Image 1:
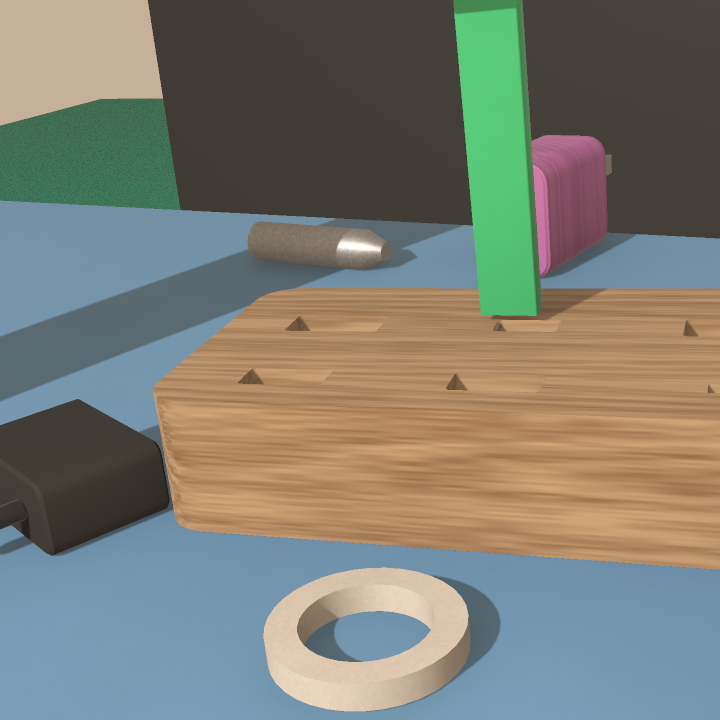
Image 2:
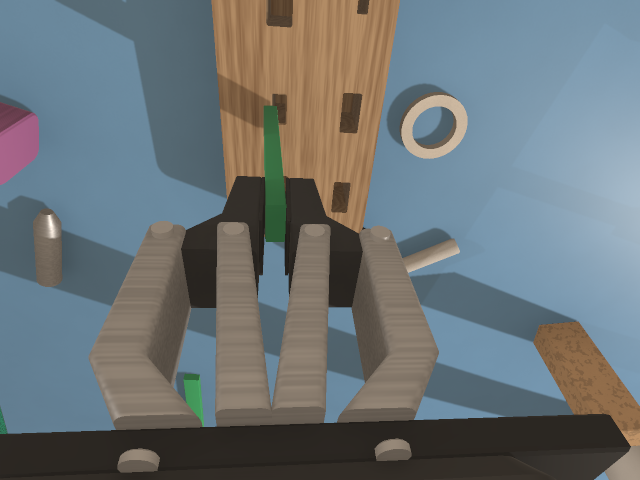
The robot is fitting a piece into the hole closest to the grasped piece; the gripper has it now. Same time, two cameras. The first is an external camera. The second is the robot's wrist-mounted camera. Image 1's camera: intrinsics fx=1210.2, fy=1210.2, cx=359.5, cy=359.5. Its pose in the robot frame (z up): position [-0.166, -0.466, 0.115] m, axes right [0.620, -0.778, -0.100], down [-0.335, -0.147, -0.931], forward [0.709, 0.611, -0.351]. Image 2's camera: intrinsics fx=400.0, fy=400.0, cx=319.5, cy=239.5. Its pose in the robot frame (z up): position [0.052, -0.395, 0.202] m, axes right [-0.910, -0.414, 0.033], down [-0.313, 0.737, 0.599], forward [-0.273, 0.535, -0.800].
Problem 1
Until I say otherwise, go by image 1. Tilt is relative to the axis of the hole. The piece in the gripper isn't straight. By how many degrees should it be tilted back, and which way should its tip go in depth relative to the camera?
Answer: 5°, tip toward the camera

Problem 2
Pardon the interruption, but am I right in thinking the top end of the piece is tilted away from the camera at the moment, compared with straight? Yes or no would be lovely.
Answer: No

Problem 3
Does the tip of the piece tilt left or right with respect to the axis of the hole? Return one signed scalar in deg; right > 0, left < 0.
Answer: 1

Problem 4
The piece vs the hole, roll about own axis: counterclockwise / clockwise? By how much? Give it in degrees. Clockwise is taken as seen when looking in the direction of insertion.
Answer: Clockwise, 1 deg

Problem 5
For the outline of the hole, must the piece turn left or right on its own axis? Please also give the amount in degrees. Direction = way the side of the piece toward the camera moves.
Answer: Right, 1 deg

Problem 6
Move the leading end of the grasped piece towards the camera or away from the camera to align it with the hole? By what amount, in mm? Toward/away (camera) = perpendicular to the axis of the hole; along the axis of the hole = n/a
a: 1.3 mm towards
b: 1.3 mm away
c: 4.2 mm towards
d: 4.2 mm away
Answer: c
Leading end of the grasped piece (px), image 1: (511, 309)
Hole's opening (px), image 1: (527, 325)
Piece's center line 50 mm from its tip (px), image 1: (493, 76)
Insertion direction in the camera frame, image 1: [0.10, 0.93, 0.35]
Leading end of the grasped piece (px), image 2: (270, 119)
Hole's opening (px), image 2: (278, 109)
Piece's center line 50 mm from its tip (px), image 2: (272, 173)
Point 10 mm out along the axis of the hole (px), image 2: (277, 117)
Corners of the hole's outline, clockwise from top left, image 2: (271, 94), (285, 95), (285, 124), (271, 123)
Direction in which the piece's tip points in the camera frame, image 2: [-0.12, -0.60, 0.79]
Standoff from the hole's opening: 2.3 mm
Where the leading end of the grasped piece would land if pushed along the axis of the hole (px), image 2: (270, 117)
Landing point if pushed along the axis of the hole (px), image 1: (512, 320)
